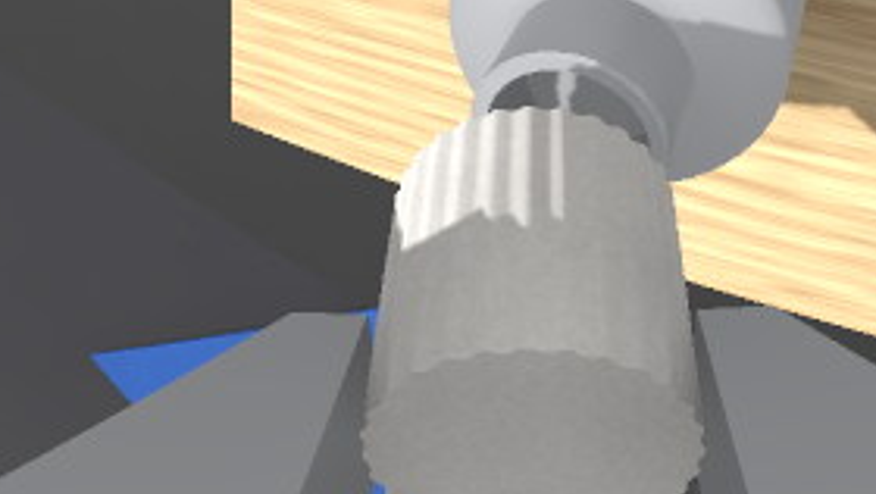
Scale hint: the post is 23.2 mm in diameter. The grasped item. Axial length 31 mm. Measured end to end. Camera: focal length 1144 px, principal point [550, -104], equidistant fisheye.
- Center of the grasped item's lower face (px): [535, 216]
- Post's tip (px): [567, 141]
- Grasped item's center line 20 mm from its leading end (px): [533, 362]
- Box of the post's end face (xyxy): [473, 57, 664, 218]
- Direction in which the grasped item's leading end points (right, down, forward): [0.00, -0.44, 0.90]
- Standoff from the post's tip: 0.012 m
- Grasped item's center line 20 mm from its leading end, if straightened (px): [467, 353]
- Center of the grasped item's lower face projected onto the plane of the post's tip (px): [567, 149]
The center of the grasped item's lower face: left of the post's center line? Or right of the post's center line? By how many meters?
0.000 m
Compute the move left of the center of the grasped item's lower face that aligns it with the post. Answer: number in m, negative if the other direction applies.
0.000
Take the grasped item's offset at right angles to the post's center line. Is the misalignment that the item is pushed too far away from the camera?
Yes
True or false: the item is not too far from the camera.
False
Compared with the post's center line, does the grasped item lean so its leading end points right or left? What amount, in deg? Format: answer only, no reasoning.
17° left
